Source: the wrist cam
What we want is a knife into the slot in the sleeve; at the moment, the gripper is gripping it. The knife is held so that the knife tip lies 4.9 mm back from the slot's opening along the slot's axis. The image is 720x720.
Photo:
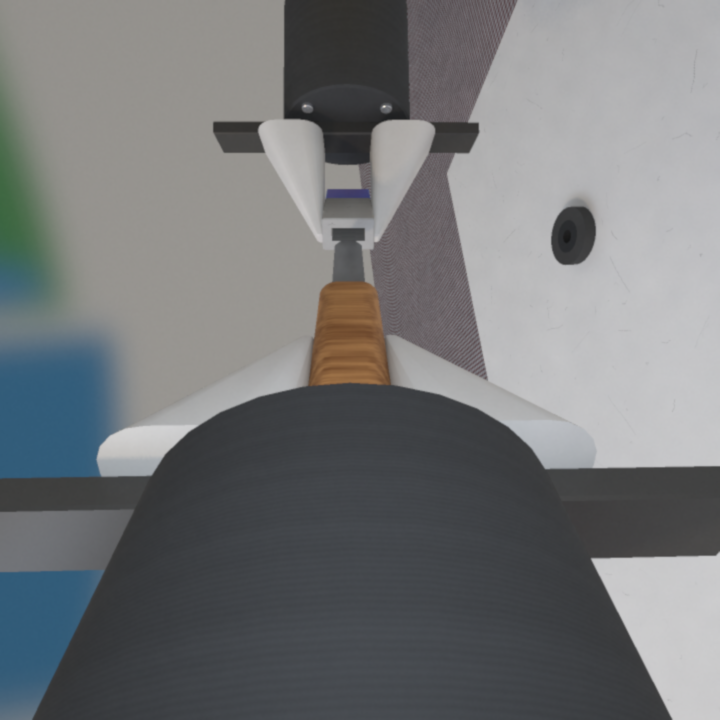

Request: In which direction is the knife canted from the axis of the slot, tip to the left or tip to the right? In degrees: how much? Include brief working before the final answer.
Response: Tip at [348, 241]
50 mm back along its center line: [348, 291]
If it were straight, that would be at [348, 291]
The difference has a component of 0.0 px to the left
At about 3.15 px/mm, that's 0.0 / 3.15 = 0.0 mm
Its tail end leans asin(0.0 / 50) = 0° that way
=> 0°
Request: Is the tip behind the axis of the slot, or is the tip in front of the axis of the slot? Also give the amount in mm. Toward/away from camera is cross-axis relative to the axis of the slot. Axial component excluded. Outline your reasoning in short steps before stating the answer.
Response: Tip at [348, 241], slot at [348, 234]
Gap along the axis ≈ 4.9 mm
Pushed straight in, it lands at [348, 237]
Its miss has a component of 3.0 px away from the viewer
Scale that way ≈ 2.34 px/mm
Offset = 3.0 / 2.34 = 1.3 mm
=> Behind, 1.3 mm
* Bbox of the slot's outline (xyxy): [331, 228, 365, 240]
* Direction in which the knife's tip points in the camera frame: [-0.03, -0.55, 0.83]
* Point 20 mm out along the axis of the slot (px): [348, 250]
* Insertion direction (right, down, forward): [-0.03, -0.56, 0.83]
